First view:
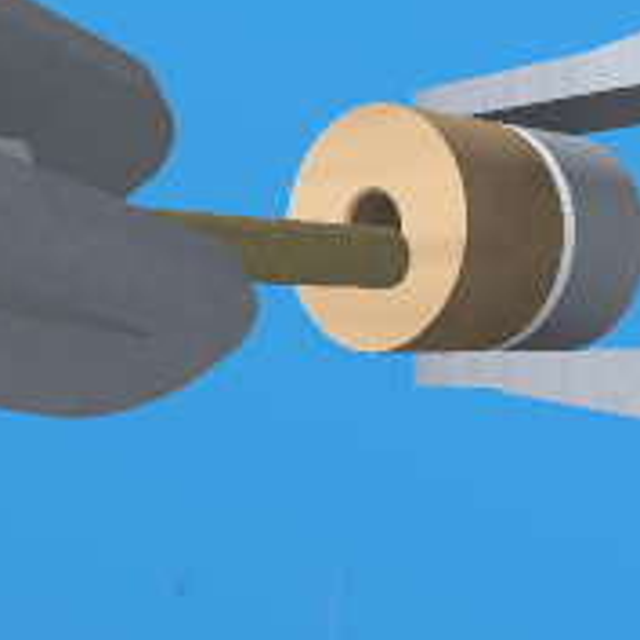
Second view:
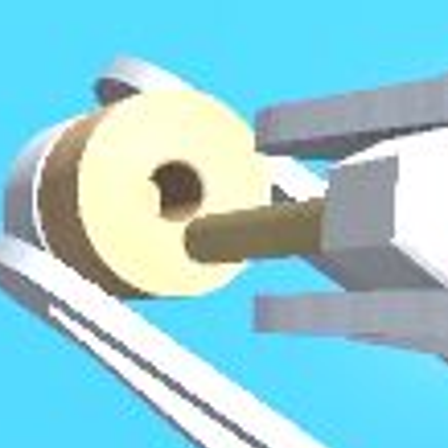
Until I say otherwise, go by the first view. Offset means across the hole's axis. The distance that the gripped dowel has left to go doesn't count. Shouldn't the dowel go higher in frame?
Yes
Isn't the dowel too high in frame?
No
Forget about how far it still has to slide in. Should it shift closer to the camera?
No
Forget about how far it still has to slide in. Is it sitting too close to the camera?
Yes
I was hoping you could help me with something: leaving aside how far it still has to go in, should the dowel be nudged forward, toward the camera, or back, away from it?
back
